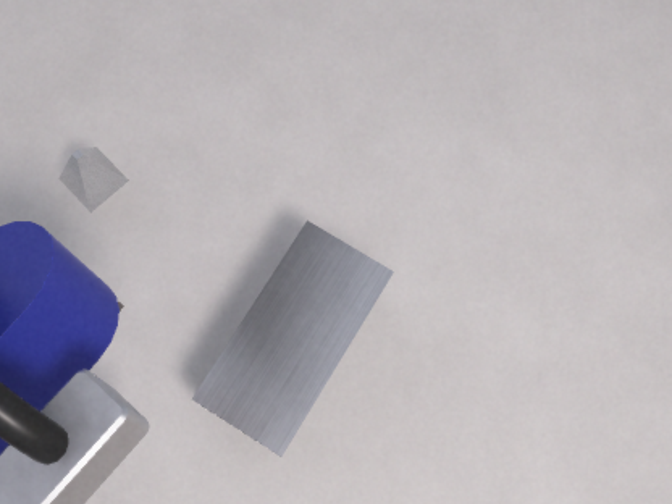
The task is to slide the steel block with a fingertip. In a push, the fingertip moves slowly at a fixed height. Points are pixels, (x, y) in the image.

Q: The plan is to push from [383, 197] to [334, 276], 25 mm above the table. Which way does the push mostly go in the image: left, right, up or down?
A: down

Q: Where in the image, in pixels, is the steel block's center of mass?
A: [293, 341]

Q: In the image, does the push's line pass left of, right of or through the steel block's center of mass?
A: Through it

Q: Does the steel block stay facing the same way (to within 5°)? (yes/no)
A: yes
